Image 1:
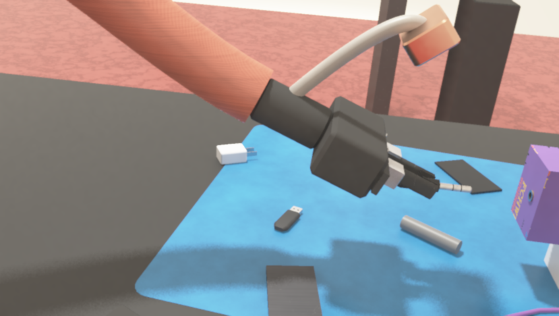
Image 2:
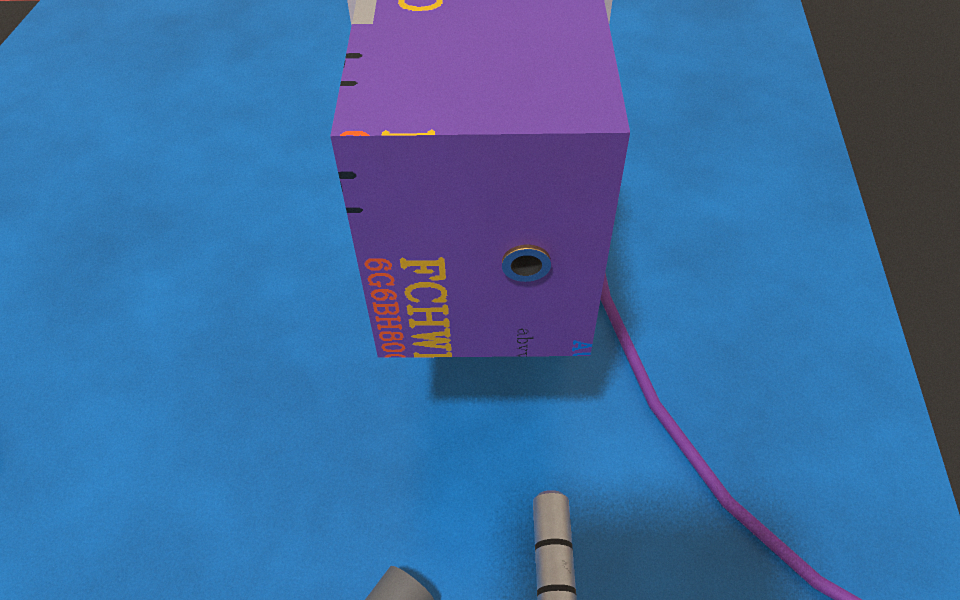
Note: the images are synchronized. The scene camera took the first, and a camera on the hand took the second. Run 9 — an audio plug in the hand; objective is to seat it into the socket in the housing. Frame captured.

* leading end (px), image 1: (471, 189)
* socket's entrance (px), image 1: (530, 195)
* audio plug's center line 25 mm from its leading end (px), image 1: (443, 186)
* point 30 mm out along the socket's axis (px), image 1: (496, 191)
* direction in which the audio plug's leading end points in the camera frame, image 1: [0.99, 0.12, -0.09]
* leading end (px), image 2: (550, 495)
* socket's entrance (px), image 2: (526, 265)
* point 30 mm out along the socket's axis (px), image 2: (532, 380)
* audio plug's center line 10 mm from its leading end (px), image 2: (553, 551)
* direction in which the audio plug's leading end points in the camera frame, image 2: [0.00, -0.78, 0.62]
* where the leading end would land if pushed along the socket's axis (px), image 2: (536, 266)
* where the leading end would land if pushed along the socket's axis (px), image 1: (530, 197)
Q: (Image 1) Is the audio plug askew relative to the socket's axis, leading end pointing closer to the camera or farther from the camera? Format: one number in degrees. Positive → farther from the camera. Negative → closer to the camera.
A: 0
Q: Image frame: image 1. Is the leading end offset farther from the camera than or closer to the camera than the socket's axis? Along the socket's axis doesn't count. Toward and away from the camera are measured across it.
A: closer
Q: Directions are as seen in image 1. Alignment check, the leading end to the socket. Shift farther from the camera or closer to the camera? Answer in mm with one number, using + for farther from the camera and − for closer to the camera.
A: 2
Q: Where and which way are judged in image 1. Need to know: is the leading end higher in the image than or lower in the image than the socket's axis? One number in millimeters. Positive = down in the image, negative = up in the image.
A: 1
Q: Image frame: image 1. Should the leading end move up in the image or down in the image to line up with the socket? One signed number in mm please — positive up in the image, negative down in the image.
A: 1
